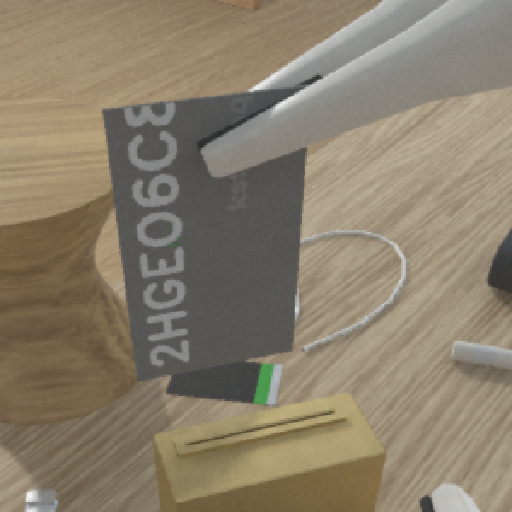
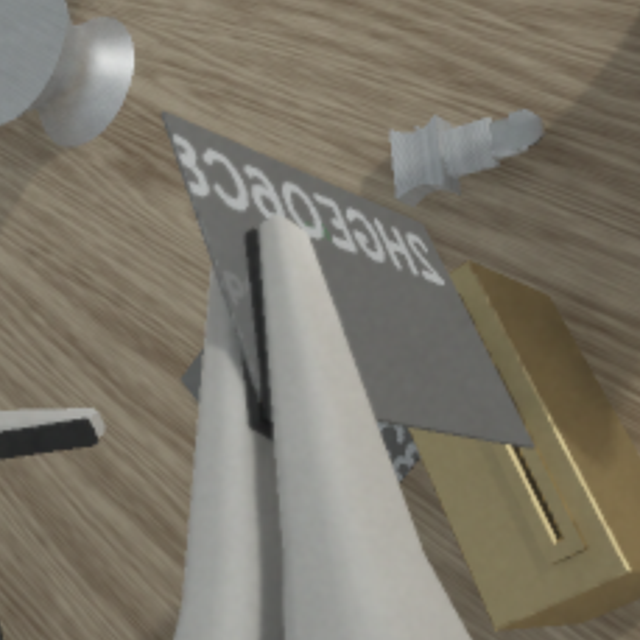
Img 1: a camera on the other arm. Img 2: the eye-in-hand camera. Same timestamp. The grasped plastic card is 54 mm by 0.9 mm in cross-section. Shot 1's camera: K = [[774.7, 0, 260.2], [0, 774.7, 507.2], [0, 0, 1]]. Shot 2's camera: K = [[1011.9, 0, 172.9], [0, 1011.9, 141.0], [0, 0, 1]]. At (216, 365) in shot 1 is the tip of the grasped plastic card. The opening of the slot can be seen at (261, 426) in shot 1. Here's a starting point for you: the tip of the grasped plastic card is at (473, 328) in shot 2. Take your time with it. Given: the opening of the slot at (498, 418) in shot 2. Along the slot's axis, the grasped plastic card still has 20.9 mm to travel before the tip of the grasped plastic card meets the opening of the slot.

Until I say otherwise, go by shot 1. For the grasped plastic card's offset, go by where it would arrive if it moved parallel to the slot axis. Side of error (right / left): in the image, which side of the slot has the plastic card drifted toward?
Left
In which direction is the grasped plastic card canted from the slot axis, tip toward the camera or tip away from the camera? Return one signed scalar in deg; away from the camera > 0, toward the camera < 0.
1
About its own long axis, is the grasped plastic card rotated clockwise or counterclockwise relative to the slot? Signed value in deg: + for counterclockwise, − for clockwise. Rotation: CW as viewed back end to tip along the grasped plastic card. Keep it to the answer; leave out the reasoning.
0
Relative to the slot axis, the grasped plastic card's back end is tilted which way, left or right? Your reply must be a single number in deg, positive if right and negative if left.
0
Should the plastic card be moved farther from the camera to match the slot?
No
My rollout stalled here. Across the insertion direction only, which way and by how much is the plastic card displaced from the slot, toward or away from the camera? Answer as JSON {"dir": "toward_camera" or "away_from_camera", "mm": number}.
{"dir": "away_from_camera", "mm": 7.5}
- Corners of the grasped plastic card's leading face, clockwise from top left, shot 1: (140, 379), (287, 350), (288, 352), (141, 381)
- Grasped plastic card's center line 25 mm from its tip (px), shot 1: (214, 302)
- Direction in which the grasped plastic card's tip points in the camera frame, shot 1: [-0.03, 0.64, 0.77]
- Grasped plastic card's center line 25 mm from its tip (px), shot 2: (412, 308)
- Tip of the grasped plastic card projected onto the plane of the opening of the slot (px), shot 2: (517, 343)
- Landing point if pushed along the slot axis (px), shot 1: (217, 412)
